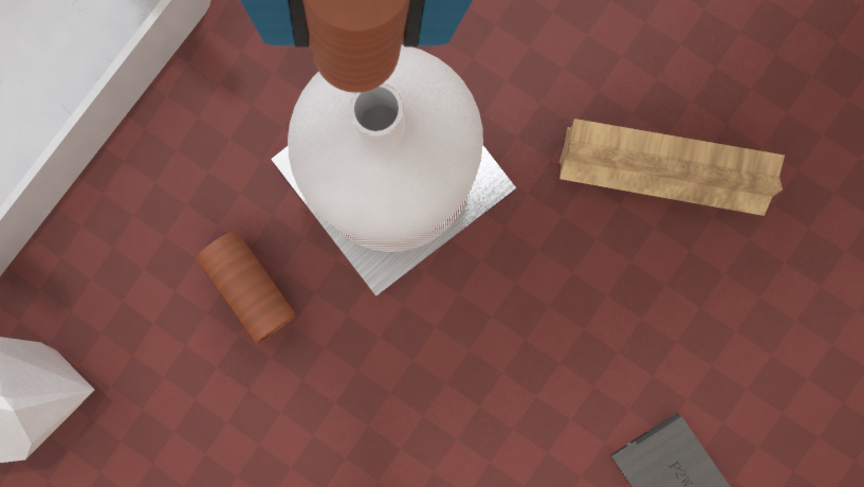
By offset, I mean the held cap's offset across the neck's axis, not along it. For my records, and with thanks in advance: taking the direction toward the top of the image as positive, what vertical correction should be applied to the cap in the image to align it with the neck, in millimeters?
-3.9 mm
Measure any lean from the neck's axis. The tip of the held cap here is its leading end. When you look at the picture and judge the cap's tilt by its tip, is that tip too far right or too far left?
The tip is too far left.
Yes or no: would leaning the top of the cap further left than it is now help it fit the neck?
yes
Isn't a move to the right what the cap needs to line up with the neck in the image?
Yes
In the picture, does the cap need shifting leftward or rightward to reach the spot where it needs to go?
It needs shifting rightward.
